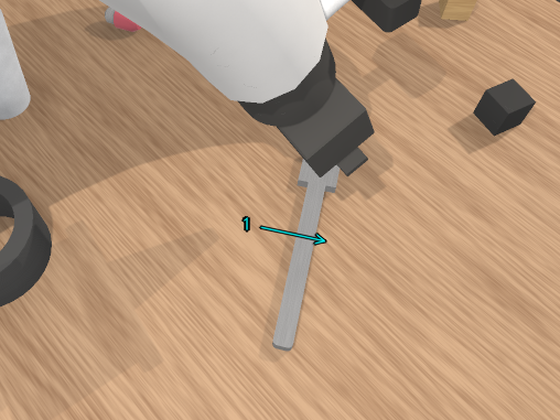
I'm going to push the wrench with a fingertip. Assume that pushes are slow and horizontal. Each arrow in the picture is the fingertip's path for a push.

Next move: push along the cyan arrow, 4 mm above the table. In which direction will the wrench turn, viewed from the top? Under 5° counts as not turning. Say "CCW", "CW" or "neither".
CCW
